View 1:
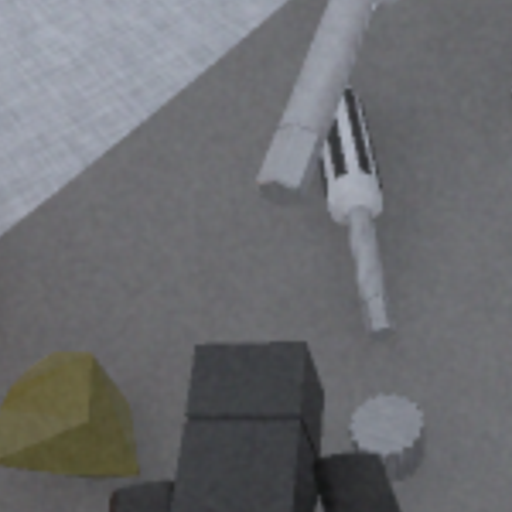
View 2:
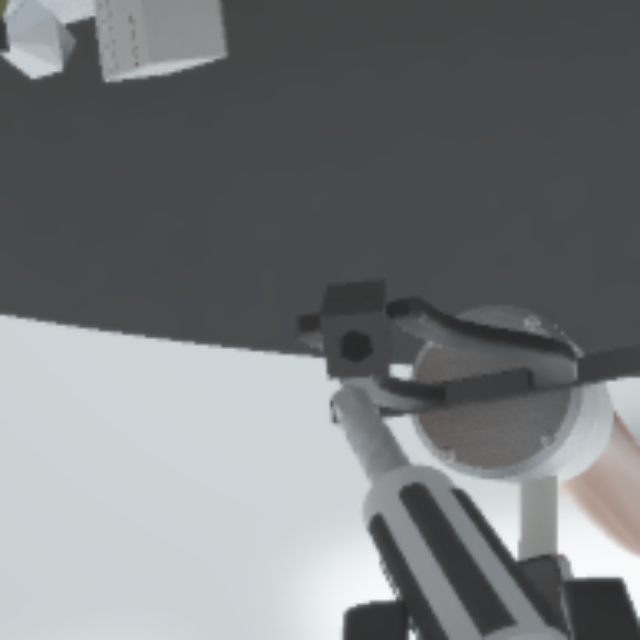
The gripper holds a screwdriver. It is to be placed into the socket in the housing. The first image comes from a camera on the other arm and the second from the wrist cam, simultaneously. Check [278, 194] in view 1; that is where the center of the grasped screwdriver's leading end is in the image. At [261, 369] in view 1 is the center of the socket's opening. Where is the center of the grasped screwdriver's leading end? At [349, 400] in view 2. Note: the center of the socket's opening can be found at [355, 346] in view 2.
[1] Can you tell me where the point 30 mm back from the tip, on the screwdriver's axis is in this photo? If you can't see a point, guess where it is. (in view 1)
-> [336, 43]

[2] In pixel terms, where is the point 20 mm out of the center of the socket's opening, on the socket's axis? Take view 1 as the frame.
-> [274, 241]

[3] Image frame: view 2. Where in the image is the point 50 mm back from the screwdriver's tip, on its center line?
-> [420, 524]

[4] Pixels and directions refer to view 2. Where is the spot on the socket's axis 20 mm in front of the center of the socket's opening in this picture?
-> [350, 382]

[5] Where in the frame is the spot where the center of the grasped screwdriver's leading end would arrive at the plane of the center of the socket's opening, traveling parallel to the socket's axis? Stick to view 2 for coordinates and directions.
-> [355, 347]

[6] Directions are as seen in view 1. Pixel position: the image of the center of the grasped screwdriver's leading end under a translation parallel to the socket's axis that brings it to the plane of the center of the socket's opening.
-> [262, 369]

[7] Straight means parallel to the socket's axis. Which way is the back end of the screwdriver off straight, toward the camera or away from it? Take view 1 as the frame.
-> Toward the camera, by 3°.

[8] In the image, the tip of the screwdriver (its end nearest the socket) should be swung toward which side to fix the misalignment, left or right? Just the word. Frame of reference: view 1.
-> right

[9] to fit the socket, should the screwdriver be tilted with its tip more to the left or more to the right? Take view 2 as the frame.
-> right

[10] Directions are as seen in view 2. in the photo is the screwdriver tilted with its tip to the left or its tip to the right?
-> left
